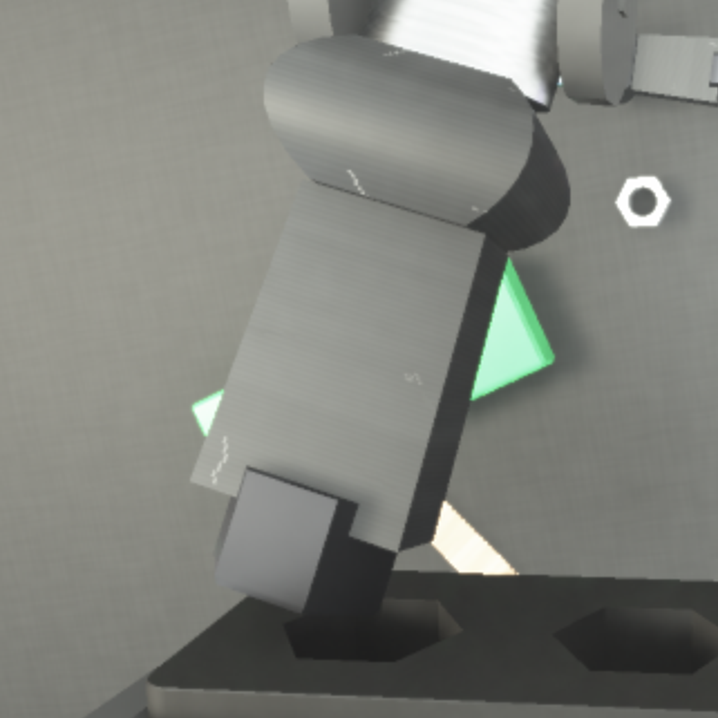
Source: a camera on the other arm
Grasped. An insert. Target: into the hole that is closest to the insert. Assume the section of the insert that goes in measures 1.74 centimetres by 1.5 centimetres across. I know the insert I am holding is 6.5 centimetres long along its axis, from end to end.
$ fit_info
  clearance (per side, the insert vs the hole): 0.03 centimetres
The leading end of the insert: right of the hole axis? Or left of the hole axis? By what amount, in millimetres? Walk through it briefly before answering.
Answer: Tip at [293, 587], hole at [372, 627]
Gap along the axis ≈ 4.9 mm
Pushed straight in, it lands at [296, 636]
Its miss has a component of 76.5 px left
Scale that way ≈ 10.74 px/mm
Offset = 76.5 / 10.74 = 7.1 mm
So: Left, 7.1 mm
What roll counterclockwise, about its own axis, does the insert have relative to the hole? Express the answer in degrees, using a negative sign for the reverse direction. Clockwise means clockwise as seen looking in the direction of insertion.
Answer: -4
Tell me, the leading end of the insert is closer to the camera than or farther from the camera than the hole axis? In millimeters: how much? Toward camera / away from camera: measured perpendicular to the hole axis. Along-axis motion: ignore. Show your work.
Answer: Tip at [293, 587], hole at [372, 627]
Gap along the axis ≈ 4.9 mm
Pushed straight in, it lands at [296, 636]
Its miss has a component of 1.3 px closer to the camera
Scale that way ≈ 3.87 px/mm
Offset = 1.3 / 3.87 = 0.3 mm
So: Closer, 0.3 mm
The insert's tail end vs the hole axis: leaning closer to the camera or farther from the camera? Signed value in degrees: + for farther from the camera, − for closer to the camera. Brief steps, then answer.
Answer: If it were straight, the insert would be seen about 71° from end-on
It's seen about 76° from end-on
Its tail end leans 76 - 71 = 5° farther from the camera, so its tip points closer to the camera
So: 5
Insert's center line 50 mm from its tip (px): [451, 84]
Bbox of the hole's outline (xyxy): [283, 597, 459, 662]
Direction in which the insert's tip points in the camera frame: [-0.30, 0.95, 0.01]
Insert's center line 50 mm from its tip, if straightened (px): [263, 32]
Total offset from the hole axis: 7.1 mm
